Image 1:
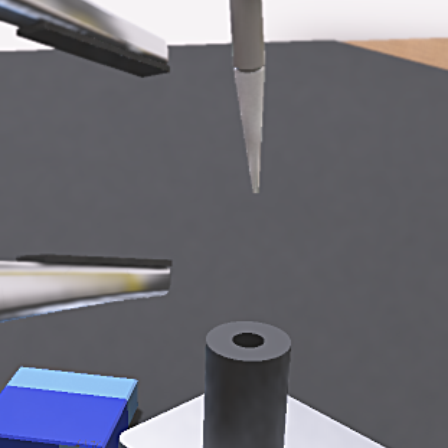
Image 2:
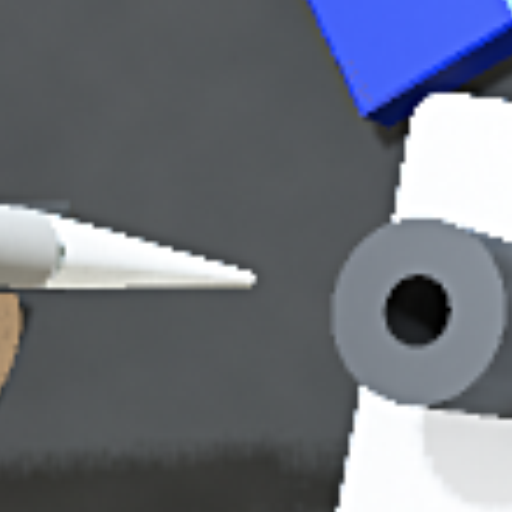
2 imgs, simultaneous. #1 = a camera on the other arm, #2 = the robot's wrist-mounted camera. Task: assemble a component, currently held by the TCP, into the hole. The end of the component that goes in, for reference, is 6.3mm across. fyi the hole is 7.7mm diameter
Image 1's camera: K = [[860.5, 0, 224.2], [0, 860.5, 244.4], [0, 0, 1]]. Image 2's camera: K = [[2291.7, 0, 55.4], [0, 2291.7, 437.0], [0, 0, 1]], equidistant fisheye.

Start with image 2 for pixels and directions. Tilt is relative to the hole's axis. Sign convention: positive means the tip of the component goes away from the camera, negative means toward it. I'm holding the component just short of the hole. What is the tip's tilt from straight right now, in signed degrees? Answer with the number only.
-10
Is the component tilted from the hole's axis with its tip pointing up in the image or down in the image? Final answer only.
up
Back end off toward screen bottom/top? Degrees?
Toward screen bottom, 3°
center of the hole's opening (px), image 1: (248,340)
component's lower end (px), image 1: (255,192)
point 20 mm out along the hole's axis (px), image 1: (252,261)
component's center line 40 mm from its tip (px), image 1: (246,10)
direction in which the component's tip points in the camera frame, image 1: [0.07, 0.86, 0.50]
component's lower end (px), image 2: (249,279)
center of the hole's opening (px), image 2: (417,311)
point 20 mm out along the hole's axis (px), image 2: (335,292)
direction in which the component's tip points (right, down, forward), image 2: [0.68, 0.03, 0.73]
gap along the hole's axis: 37 mm
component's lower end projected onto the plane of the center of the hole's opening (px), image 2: (412,314)
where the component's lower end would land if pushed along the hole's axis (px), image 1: (248,341)
